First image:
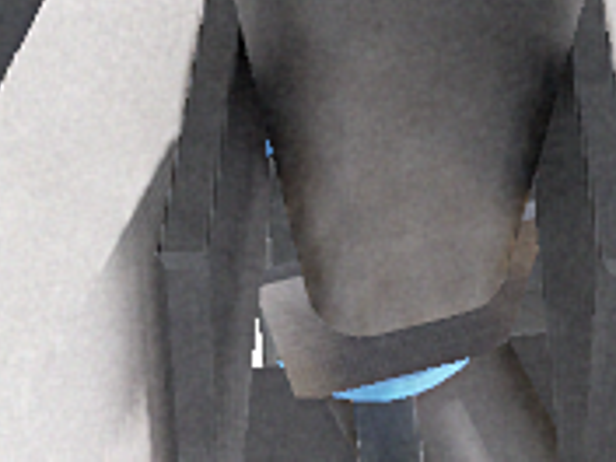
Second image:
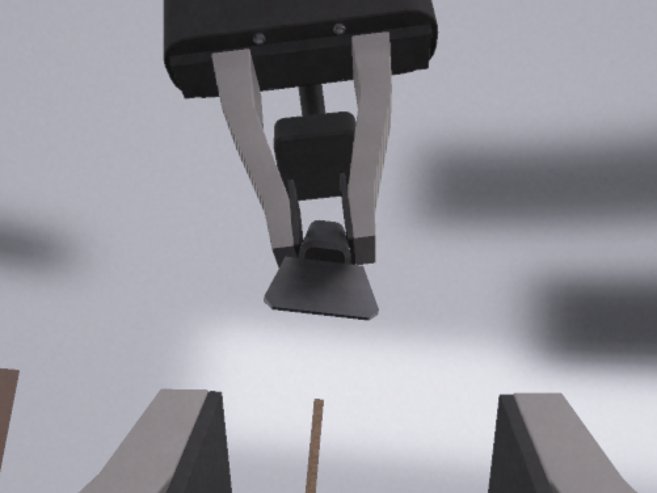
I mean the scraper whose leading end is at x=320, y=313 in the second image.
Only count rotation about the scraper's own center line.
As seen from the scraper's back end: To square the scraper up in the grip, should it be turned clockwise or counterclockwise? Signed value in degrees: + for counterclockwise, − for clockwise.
-14

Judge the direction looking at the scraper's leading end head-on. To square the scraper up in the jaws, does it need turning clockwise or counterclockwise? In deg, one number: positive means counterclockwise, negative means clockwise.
14
